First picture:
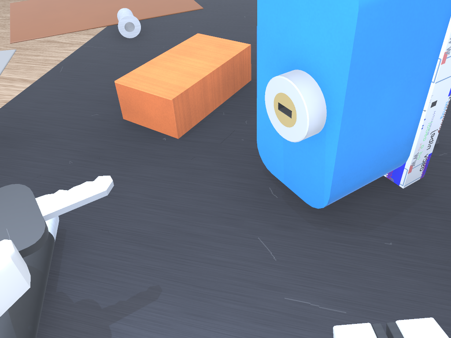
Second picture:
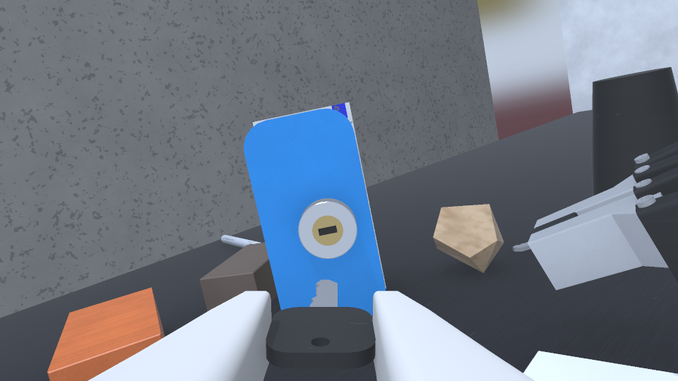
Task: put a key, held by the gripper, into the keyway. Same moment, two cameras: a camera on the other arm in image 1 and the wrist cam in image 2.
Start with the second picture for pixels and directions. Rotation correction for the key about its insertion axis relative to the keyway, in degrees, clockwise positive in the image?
-12
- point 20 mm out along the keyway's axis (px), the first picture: [239, 128]
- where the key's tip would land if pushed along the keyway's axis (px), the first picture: [286, 111]
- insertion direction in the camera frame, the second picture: [0.00, -0.15, 0.99]
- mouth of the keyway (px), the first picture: [284, 110]
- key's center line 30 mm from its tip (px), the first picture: [6, 223]
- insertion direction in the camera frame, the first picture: [0.84, -0.37, 0.39]
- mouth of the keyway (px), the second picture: [327, 230]
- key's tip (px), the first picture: [112, 180]
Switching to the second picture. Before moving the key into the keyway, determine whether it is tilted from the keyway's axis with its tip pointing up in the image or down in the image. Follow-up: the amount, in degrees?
0 degrees
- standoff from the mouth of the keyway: 66 mm
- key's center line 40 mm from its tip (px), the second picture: [320, 350]
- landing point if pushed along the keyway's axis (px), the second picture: [329, 230]
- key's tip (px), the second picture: [325, 283]
